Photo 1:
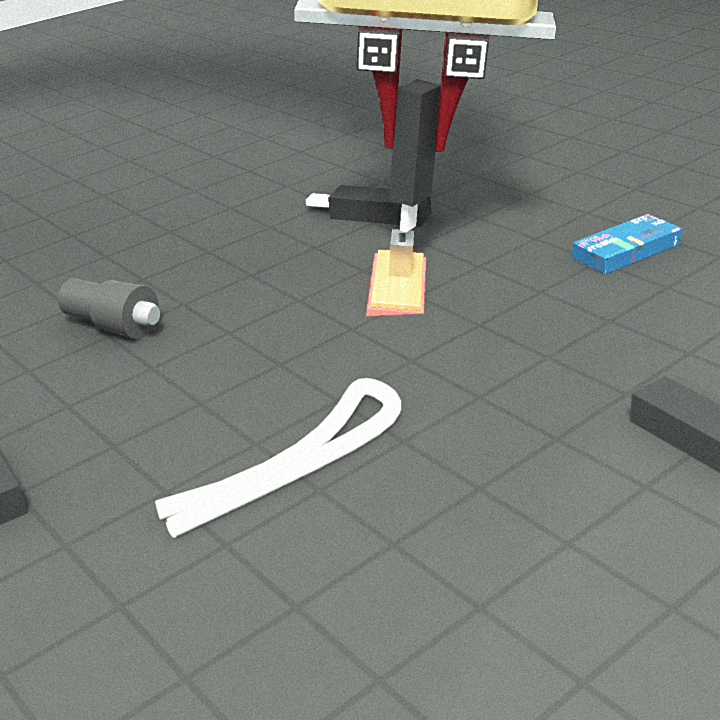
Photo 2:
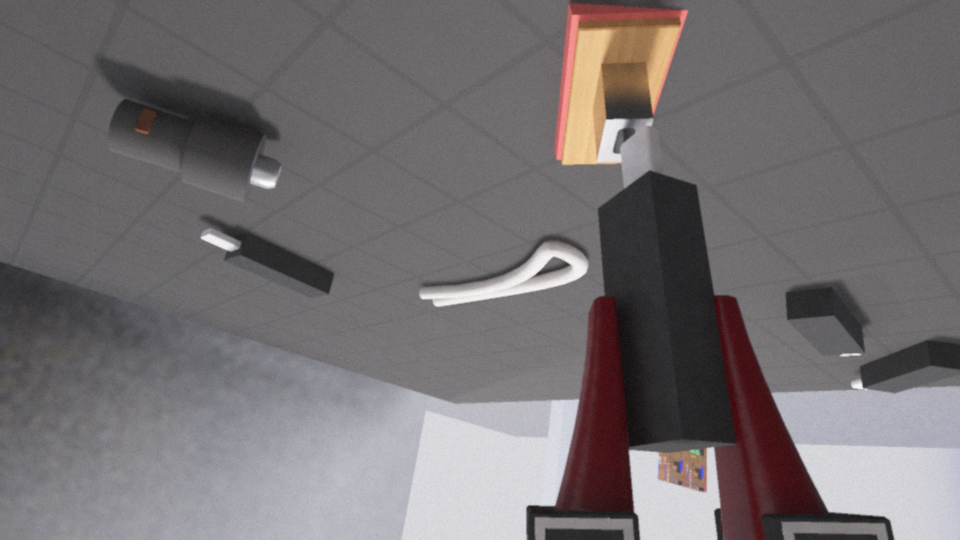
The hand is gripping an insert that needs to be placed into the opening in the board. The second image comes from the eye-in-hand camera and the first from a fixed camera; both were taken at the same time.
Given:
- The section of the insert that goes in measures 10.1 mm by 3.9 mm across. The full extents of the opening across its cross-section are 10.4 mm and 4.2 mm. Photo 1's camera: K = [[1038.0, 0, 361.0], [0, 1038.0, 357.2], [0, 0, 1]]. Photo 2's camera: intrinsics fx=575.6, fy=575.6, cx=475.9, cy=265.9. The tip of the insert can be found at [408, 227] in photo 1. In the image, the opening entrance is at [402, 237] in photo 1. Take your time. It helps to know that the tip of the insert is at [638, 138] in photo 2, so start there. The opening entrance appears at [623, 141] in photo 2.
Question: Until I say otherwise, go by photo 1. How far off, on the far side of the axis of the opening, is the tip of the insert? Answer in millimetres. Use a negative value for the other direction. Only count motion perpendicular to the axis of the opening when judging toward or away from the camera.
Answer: +5
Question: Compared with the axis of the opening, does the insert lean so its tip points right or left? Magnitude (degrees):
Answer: 0°
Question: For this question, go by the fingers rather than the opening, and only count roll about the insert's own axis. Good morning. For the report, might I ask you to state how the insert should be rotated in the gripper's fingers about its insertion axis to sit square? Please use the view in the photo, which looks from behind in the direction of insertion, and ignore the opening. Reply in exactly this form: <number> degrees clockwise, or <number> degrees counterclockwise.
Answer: 29 degrees counterclockwise
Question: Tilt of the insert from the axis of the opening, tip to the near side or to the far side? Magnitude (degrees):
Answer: 0°
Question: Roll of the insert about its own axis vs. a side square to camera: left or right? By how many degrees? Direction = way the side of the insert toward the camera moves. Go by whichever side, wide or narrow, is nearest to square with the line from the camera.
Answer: left, 29°
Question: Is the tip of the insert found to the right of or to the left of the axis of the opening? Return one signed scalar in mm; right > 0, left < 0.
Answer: +2
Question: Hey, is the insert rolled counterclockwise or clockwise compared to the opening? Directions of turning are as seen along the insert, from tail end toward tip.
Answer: clockwise
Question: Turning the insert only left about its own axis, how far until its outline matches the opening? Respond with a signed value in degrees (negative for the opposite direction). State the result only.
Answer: -29
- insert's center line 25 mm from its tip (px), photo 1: [411, 178]
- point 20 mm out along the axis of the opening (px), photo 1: [405, 198]
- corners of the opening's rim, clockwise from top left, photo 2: [618, 128], [636, 127], [628, 153], [611, 154]
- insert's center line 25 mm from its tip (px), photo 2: [649, 235]
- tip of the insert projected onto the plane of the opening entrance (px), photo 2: [637, 128]
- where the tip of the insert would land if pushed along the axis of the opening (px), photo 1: [407, 233]
